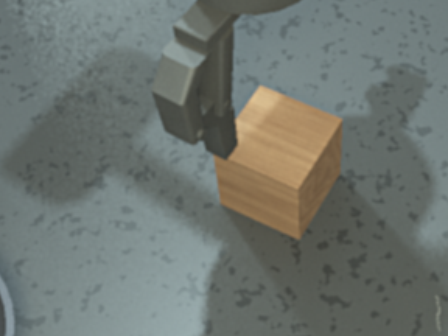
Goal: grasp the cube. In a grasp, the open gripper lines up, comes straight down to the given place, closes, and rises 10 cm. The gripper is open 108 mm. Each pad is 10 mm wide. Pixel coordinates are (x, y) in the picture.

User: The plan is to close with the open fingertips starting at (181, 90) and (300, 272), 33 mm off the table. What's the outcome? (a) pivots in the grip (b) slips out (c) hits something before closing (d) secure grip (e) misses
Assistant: b
